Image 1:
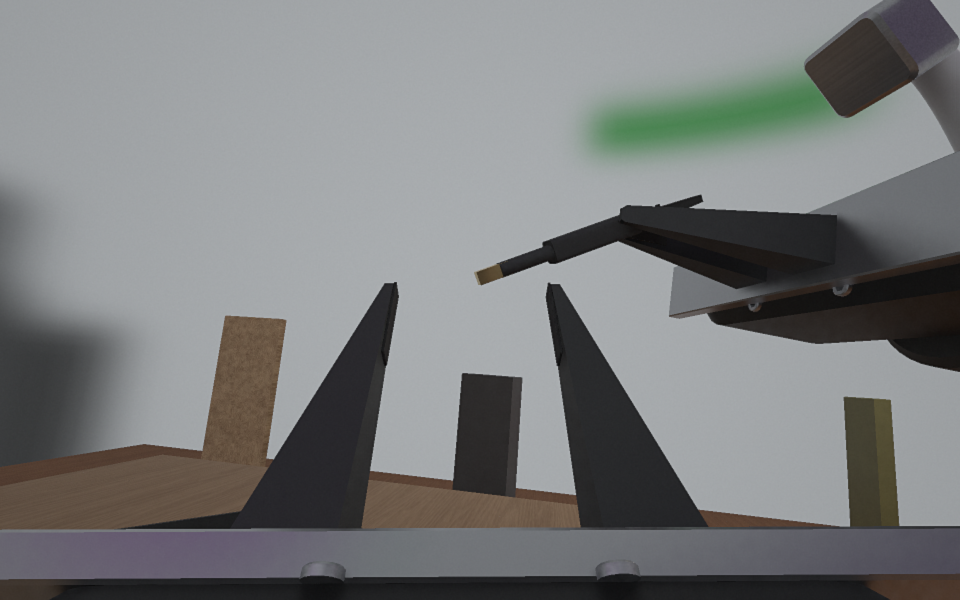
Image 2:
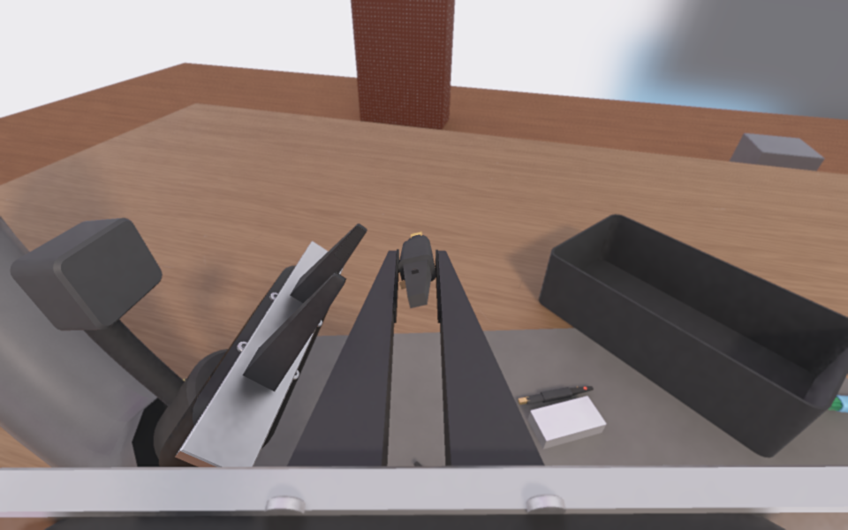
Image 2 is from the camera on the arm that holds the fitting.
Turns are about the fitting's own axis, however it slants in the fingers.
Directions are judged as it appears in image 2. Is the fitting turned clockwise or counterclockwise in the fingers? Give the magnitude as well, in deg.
Counterclockwise, 13°
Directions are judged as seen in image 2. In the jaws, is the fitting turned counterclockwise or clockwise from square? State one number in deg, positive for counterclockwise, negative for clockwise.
13
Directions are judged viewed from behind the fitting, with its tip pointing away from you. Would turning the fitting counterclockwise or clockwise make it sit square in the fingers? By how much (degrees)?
Clockwise, 13°
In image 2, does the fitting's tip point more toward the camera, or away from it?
Away
